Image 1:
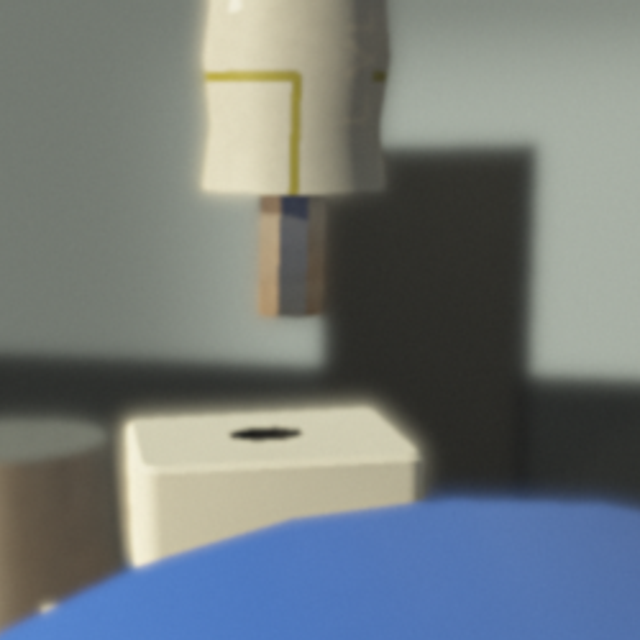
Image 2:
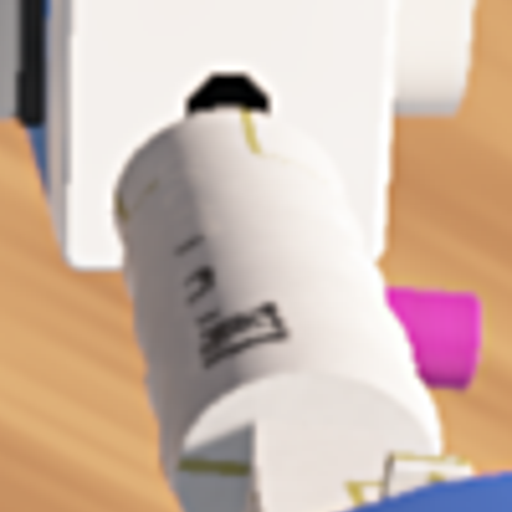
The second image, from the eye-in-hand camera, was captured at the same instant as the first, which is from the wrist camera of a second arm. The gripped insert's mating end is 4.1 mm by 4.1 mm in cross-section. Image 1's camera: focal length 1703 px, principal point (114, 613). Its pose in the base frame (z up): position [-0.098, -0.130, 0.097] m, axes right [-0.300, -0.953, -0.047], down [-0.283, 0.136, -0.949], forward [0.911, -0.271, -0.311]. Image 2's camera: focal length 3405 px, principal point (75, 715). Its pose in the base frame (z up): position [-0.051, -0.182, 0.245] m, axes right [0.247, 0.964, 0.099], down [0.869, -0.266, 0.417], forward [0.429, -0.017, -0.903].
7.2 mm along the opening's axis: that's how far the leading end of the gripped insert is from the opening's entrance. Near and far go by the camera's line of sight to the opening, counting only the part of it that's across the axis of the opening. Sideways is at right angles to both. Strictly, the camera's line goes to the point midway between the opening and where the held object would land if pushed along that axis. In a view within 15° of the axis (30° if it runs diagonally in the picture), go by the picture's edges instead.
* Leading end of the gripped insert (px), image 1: (289, 315)
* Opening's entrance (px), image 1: (265, 433)
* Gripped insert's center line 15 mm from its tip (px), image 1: (296, 58)
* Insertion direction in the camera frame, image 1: [0.04, 0.96, 0.29]
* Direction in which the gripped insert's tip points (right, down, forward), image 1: [0.00, 0.96, 0.29]
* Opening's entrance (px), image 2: (228, 114)
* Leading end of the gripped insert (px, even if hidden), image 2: (214, 162)
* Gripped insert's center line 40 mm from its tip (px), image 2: (304, 465)
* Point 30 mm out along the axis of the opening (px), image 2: (321, 308)
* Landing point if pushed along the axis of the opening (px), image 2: (196, 121)
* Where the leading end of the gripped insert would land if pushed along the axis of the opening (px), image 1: (291, 431)
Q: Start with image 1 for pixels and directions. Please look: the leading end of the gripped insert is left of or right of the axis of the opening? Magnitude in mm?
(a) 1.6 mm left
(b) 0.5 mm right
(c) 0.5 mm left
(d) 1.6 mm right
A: d
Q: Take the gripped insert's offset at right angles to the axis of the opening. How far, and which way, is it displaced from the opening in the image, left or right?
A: 1.6 mm right
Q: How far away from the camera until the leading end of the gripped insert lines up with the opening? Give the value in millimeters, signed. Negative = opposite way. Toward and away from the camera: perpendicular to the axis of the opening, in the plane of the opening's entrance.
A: -0.6
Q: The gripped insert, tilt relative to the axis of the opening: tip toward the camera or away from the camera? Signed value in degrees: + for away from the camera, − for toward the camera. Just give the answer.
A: 0
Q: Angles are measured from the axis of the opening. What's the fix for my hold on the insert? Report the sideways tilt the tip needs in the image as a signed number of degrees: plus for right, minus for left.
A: 3°
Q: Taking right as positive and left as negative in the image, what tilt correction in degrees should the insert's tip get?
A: 3°
